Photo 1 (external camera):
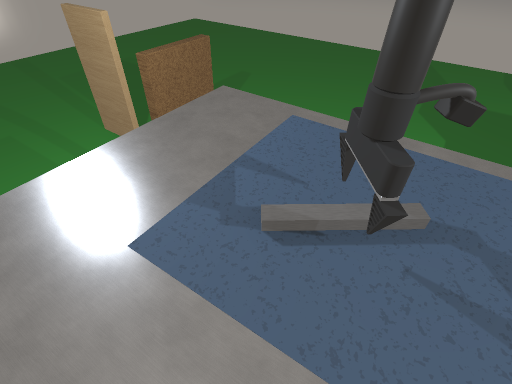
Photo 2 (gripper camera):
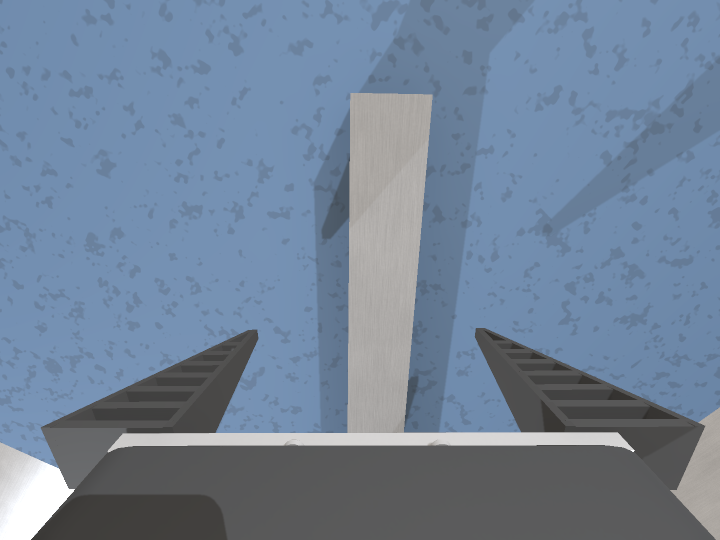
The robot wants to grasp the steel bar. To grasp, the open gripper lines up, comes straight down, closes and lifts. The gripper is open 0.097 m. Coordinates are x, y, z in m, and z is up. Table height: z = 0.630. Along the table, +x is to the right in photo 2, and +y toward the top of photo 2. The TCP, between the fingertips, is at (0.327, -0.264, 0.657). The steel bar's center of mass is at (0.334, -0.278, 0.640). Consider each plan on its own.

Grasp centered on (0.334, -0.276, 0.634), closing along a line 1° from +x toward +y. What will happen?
It's held firmly, and lifts cleanly.

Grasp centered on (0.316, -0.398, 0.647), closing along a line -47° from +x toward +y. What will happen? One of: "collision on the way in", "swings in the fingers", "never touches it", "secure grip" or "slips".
never touches it

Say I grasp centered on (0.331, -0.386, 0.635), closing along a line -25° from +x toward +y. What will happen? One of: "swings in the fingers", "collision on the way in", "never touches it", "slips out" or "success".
slips out

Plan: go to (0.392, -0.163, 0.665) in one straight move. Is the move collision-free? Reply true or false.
true

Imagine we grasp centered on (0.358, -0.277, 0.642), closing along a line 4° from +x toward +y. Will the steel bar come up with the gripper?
Yes.

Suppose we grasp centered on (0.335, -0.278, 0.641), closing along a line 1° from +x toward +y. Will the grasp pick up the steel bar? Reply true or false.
true

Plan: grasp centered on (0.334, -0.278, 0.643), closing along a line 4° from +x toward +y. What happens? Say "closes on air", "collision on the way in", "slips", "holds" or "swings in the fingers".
holds

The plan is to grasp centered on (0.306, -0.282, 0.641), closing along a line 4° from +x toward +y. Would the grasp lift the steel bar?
Yes

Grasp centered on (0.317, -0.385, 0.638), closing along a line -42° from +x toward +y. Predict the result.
It slips out as the fingers close.

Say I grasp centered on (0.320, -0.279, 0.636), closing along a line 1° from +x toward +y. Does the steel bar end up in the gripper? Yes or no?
Yes
